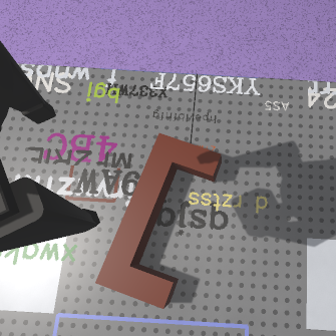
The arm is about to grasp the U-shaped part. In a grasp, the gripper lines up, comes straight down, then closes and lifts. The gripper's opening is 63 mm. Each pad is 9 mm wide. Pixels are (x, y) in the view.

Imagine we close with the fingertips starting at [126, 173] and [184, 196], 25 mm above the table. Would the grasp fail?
No
